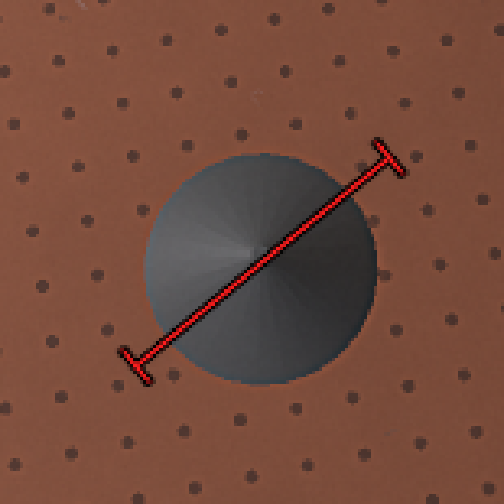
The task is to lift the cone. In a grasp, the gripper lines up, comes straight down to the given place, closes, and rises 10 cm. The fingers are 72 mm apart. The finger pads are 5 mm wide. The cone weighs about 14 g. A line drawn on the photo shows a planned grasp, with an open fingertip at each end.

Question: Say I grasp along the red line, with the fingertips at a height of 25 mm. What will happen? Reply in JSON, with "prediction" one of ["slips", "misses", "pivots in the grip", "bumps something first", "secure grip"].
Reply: {"prediction": "misses"}
